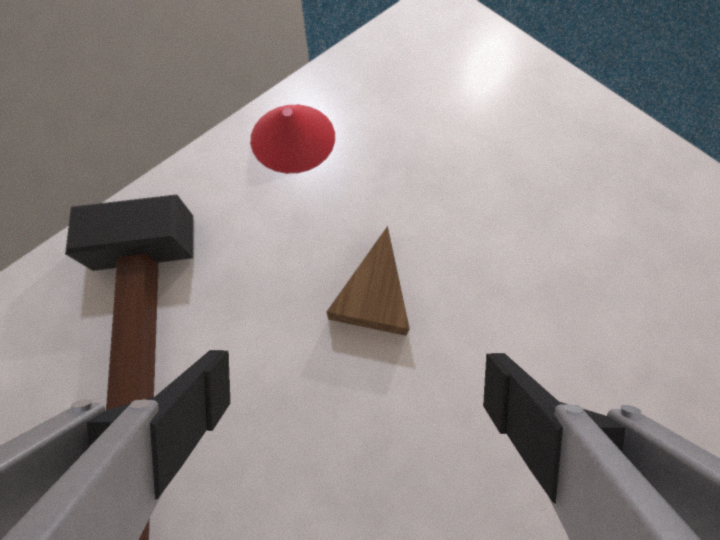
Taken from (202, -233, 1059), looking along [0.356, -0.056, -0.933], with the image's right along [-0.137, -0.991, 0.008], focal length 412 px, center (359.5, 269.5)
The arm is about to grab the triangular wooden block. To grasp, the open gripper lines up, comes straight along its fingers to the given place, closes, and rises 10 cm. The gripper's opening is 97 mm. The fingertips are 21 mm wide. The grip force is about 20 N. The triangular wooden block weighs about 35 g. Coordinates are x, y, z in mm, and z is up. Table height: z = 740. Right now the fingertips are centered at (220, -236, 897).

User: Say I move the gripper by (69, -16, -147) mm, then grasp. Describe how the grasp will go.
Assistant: It's held firmly, and lifts cleanly.

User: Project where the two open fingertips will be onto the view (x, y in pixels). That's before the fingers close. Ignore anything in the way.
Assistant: (302, 305) and (428, 307)

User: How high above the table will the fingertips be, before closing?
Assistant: 10 mm

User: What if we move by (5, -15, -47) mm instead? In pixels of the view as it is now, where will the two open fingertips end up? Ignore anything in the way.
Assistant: (286, 374) and (483, 376)

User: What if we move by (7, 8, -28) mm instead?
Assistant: (229, 371) and (445, 373)

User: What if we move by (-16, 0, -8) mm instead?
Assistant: (236, 422) and (488, 424)

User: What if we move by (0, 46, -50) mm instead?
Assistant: (164, 402) and (363, 404)
